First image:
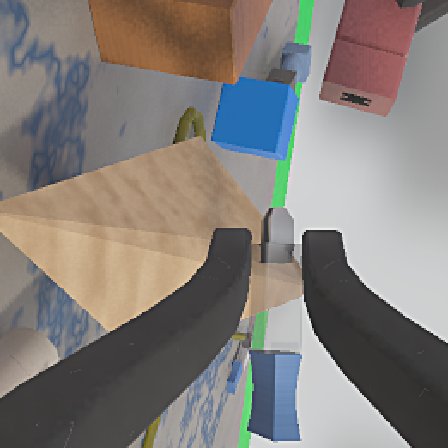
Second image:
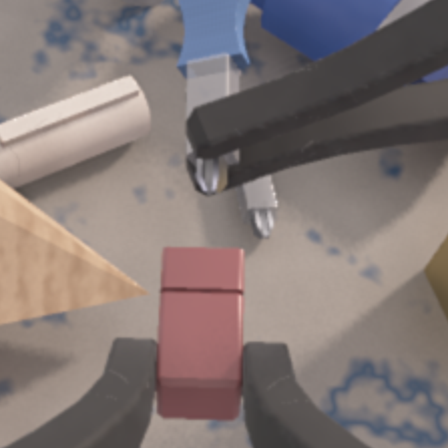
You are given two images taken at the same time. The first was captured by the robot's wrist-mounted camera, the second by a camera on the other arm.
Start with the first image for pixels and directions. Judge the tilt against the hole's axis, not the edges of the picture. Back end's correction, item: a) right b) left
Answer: b

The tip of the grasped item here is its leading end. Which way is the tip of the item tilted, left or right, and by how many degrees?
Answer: Left, 14 degrees

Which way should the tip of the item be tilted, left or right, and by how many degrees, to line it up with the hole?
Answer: Right, 14 degrees

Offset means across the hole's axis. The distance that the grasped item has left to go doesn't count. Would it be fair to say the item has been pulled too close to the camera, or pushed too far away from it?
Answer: pulled

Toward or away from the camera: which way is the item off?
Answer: Toward the camera

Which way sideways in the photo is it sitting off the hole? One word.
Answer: left

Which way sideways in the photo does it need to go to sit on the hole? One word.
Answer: right

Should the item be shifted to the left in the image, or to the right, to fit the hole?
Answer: It should be shifted to the right.
